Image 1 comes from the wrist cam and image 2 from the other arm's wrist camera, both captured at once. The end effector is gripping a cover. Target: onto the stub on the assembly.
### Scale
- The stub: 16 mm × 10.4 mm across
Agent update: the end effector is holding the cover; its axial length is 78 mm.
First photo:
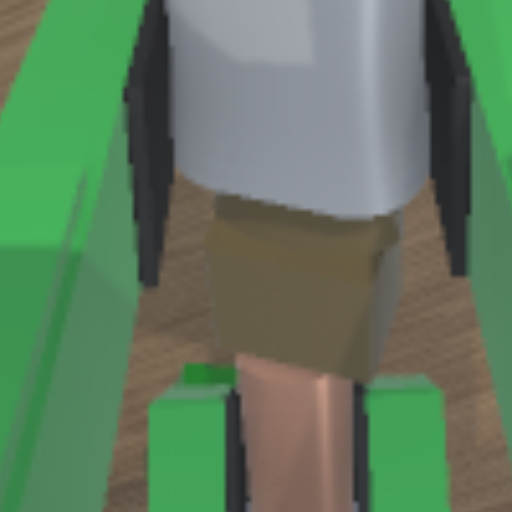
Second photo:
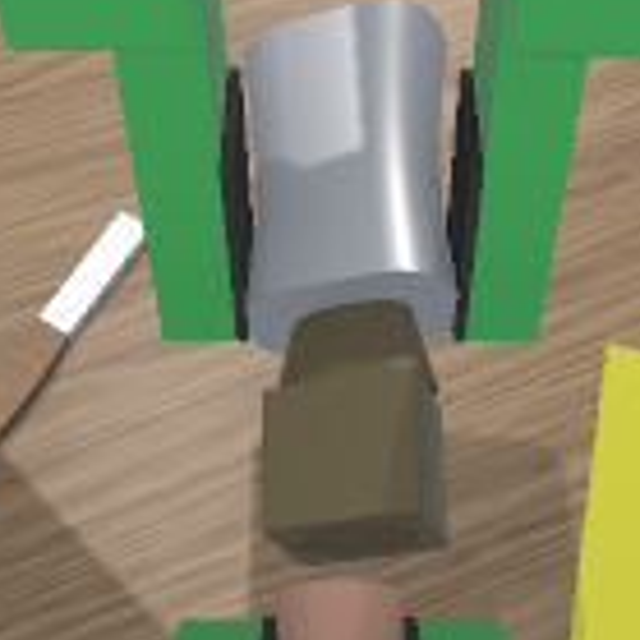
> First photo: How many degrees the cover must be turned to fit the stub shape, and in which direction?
19.0° counterclockwise
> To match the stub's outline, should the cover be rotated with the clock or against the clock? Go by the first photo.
against
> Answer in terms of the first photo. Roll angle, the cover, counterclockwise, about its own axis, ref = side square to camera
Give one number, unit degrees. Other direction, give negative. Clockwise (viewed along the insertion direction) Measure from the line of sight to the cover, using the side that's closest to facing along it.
-20.0
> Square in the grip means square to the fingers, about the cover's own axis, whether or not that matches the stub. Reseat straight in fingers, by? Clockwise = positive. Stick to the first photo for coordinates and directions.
-19.0°
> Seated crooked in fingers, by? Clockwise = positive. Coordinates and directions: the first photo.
+19.0°
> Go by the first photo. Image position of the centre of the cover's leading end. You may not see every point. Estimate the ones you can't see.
(310, 316)
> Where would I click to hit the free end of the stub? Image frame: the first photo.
(293, 349)
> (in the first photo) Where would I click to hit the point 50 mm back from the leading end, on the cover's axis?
(295, 37)
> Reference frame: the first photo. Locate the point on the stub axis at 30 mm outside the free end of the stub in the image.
(285, 203)
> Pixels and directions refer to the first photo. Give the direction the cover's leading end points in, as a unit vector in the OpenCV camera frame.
[0.01, 0.79, 0.62]
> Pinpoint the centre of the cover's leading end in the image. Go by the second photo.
(357, 541)
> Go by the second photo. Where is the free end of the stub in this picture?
(339, 593)
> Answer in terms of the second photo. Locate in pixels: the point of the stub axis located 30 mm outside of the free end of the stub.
(337, 386)
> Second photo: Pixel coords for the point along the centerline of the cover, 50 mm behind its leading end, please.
(348, 218)
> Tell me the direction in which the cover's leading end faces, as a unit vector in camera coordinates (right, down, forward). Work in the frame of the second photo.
[0.03, 0.96, -0.29]
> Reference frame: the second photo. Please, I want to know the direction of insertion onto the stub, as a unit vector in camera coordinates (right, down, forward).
[0.02, 0.96, -0.29]
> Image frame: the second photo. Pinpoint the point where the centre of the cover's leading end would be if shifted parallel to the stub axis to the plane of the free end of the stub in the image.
(358, 592)
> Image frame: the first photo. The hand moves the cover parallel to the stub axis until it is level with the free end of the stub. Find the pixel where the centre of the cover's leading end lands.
(312, 348)
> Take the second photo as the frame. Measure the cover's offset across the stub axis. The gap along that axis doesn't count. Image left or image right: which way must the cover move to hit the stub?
Image left
